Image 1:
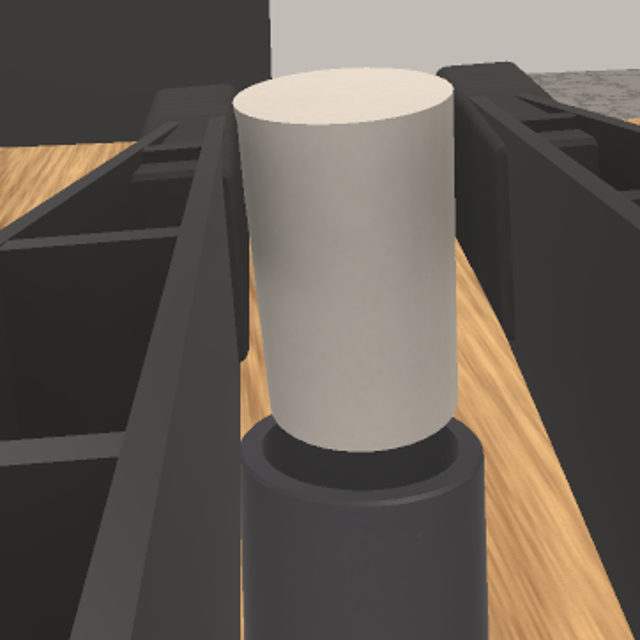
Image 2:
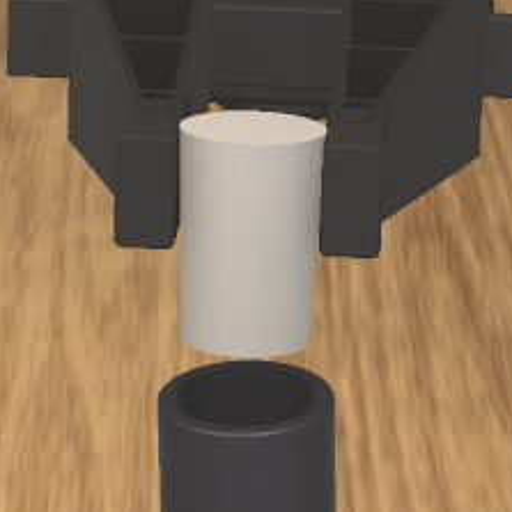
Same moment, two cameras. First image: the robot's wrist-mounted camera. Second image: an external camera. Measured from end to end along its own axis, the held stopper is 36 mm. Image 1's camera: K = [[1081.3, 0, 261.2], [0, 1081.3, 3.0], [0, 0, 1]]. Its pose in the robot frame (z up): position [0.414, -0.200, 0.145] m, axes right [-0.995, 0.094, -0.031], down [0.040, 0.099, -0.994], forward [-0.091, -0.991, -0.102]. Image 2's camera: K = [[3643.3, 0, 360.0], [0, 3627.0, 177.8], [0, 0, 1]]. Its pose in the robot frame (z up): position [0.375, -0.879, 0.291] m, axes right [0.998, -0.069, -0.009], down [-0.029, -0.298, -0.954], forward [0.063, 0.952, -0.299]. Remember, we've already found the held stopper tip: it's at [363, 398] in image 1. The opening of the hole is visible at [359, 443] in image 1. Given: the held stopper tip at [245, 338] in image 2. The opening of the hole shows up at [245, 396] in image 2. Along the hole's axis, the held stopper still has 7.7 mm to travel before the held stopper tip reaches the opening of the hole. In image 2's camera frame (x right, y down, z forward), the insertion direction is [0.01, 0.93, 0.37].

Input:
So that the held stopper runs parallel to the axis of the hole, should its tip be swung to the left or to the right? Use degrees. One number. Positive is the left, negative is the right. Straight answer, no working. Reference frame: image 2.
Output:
-3
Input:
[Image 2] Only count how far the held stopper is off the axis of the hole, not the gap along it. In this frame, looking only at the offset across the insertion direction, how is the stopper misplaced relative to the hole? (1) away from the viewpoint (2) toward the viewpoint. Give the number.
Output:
1
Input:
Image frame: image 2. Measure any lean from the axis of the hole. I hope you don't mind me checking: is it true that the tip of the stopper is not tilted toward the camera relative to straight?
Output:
No
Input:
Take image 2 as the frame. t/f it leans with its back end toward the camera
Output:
false
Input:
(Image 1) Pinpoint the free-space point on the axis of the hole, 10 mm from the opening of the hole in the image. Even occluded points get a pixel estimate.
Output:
[357, 360]
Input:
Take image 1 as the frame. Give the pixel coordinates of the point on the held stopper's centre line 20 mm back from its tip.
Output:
[351, 231]
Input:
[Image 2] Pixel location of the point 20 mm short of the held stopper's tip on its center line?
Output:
[249, 221]
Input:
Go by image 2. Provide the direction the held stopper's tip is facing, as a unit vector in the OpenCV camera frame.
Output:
[-0.04, 0.97, 0.24]
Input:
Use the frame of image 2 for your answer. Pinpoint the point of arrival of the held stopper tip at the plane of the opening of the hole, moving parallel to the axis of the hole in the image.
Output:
[246, 381]
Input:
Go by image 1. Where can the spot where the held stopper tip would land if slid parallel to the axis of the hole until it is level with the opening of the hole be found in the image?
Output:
[365, 465]
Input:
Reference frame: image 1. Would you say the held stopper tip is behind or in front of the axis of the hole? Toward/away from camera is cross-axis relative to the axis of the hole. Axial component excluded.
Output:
In front
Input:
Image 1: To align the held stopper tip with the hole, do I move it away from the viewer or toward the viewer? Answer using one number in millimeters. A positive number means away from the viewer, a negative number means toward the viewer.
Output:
5.7
